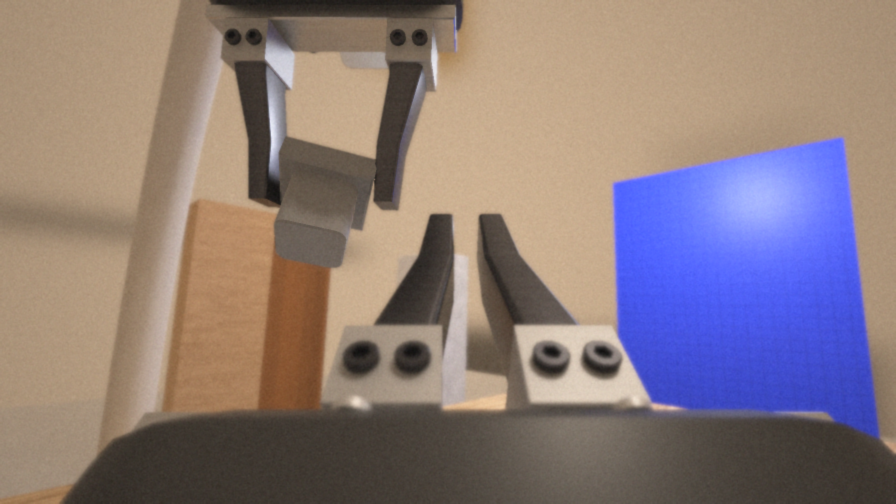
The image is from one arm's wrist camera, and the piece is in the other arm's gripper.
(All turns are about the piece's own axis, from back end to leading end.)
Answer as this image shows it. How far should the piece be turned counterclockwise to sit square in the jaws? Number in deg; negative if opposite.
19
